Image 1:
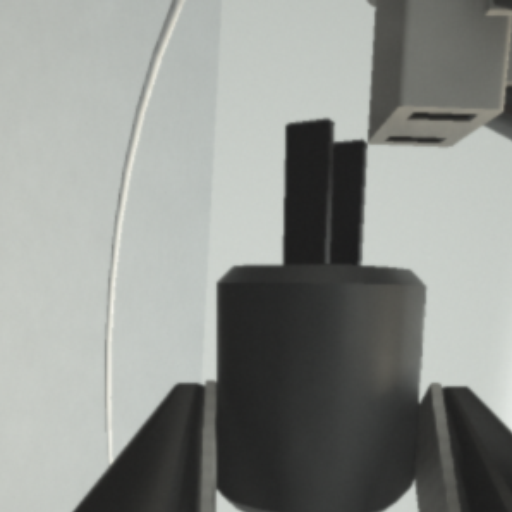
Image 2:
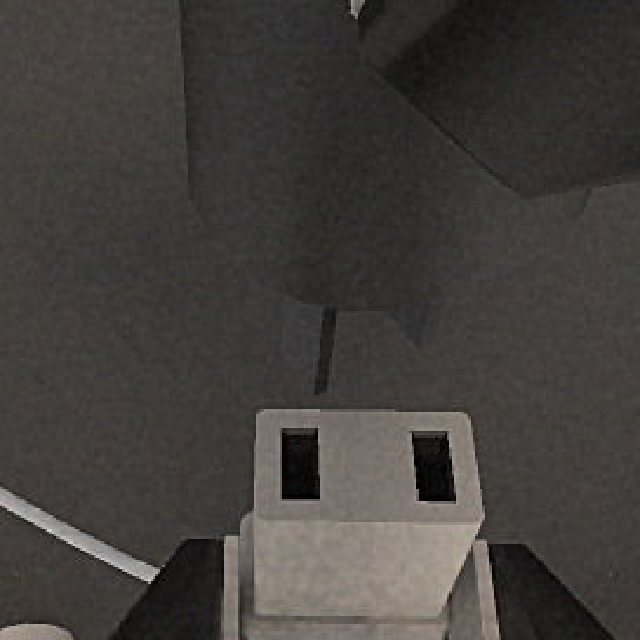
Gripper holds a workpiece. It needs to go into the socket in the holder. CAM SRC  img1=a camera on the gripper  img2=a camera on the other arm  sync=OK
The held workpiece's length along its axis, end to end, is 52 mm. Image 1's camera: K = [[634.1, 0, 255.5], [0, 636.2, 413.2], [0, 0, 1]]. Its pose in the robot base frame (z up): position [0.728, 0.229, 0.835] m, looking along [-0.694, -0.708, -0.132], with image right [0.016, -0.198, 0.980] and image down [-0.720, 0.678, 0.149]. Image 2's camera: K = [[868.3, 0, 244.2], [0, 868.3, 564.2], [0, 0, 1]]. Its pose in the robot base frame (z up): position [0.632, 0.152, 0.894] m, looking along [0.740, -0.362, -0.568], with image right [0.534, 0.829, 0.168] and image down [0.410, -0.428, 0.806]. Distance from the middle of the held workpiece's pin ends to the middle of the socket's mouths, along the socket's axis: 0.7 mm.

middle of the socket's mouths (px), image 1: x=427, y=129
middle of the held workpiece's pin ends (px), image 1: x=328, y=131
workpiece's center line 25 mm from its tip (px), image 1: x=322, y=315
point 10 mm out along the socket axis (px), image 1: x=422, y=204
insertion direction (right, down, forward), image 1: [0.03, -0.98, -0.19]
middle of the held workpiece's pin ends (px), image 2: x=356, y=352
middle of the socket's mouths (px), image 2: x=366, y=464
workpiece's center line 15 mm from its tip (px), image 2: x=377, y=231
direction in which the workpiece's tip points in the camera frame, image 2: [-0.01, 0.49, 0.87]
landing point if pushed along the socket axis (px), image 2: x=355, y=356
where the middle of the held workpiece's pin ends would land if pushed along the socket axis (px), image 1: x=329, y=126
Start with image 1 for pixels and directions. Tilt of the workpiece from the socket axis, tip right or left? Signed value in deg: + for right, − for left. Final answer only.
-1
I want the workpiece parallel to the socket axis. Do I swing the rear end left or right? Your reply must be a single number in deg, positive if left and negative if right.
1
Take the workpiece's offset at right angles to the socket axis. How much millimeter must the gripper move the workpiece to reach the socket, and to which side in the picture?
13.5 mm to the right
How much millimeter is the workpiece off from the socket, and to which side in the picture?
13.5 mm to the left
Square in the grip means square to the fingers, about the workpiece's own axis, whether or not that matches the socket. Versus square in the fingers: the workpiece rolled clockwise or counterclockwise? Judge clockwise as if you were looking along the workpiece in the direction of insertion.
counterclockwise
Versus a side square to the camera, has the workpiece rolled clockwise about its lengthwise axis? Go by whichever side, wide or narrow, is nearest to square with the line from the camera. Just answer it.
no
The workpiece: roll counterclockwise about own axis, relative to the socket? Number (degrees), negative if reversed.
30
